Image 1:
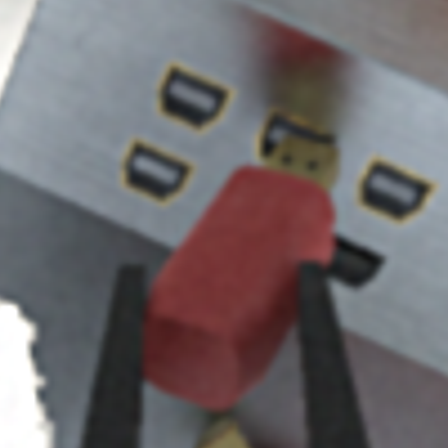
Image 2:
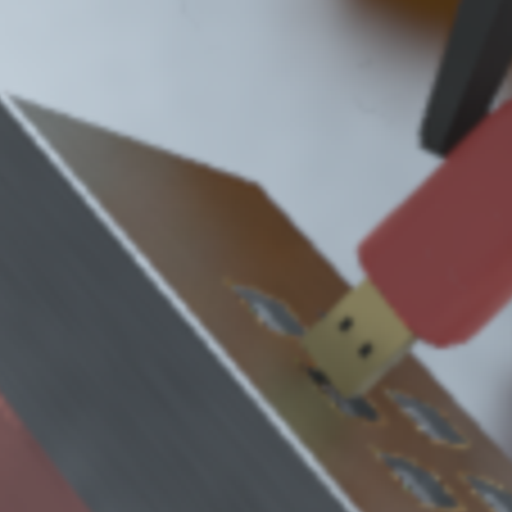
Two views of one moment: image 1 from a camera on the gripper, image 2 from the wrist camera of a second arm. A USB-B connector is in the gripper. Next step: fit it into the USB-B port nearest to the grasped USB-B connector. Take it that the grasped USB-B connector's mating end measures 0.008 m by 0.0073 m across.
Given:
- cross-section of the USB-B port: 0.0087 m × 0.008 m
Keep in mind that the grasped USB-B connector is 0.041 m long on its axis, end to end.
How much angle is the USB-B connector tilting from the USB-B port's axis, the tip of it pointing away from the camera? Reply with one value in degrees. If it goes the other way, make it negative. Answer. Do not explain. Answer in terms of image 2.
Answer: 9
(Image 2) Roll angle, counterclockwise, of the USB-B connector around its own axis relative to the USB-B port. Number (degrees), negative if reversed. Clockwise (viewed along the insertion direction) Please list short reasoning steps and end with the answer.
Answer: Across its tip, its midline runs from x=314, y=338 to x=358, y=396
Matched to the USB-B port, that would run from x=322, y=339 to x=350, y=396
So it's rolled about 22° counterclockwise
So: 22
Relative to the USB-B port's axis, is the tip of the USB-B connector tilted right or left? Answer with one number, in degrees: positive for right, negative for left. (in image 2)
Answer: -10
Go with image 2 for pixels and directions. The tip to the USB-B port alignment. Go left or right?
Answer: right
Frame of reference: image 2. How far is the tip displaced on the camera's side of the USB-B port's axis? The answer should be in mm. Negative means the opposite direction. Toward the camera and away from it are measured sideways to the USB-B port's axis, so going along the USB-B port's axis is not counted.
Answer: -2.4
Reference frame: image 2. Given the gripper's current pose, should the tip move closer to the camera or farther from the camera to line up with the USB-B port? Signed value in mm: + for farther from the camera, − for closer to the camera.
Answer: -2.4
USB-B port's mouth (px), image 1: x=291, y=145
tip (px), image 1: x=312, y=163
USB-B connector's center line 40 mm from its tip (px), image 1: x=192, y=356
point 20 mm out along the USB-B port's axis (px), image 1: x=268, y=249
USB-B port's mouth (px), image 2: x=345, y=395
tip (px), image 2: x=336, y=367
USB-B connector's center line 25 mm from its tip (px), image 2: x=493, y=216
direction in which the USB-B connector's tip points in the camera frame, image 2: [-0.68, 0.67, 0.30]
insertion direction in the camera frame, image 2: [-0.57, 0.81, 0.15]
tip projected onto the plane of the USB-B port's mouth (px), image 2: x=329, y=376
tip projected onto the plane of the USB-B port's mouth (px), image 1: x=313, y=157
